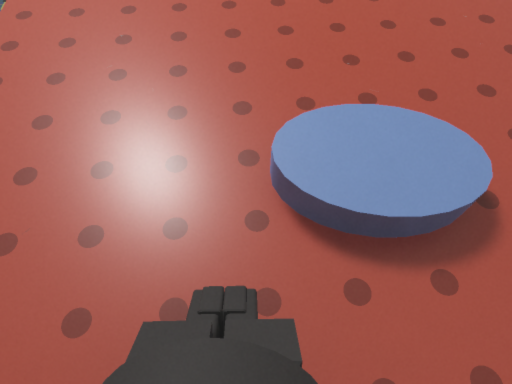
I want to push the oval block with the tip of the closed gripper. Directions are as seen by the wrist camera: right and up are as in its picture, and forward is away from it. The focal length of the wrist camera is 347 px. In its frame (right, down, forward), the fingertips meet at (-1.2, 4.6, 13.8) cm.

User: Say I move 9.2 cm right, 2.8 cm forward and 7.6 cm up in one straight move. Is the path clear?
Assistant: No.
